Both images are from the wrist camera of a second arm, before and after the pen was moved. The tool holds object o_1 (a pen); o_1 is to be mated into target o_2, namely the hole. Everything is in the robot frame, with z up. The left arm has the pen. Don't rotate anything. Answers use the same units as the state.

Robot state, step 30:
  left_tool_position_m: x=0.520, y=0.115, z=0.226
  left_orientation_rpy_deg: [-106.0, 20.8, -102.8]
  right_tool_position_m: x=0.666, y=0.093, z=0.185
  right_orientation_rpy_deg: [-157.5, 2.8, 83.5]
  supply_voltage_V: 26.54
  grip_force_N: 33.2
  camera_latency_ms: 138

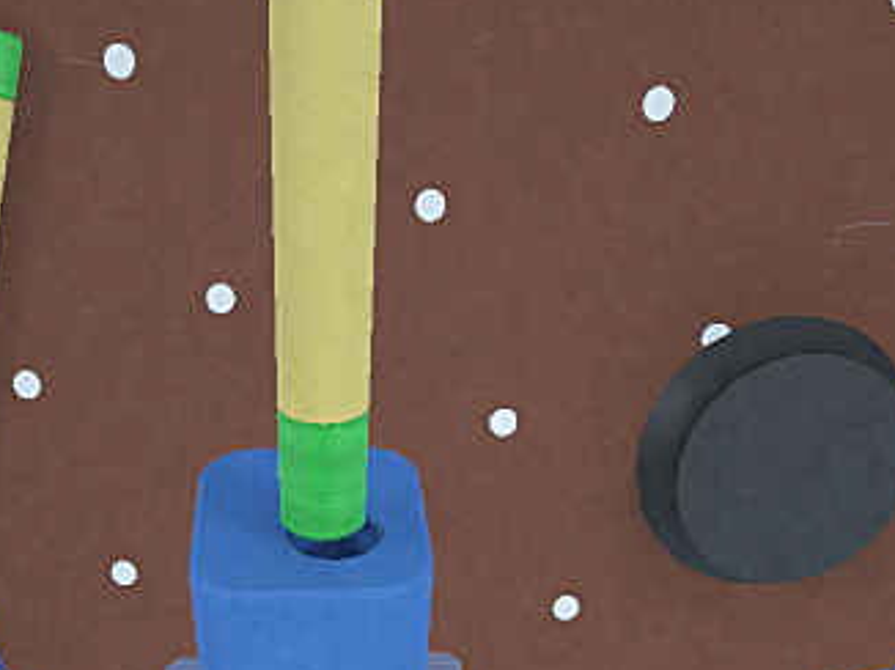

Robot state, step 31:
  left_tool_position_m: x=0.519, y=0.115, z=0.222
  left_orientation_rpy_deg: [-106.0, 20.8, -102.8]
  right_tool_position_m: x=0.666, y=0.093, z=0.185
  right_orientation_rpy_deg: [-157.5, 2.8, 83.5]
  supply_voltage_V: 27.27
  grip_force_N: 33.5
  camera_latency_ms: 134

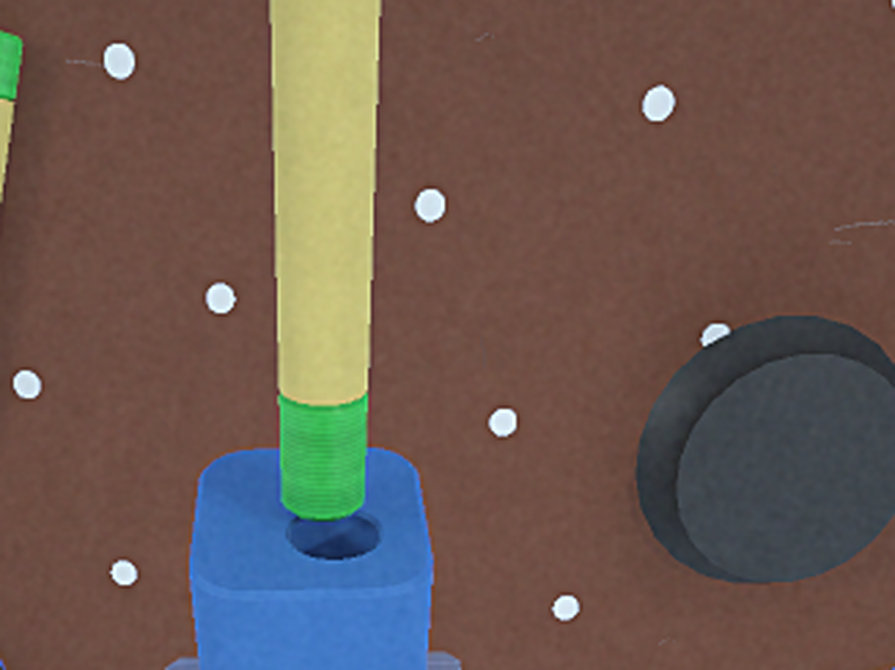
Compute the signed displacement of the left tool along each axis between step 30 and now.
x=-0.001, y=0.000, z=-0.004
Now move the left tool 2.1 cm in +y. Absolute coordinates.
x=0.519, y=0.136, z=0.222
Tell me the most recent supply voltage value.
27.27 V
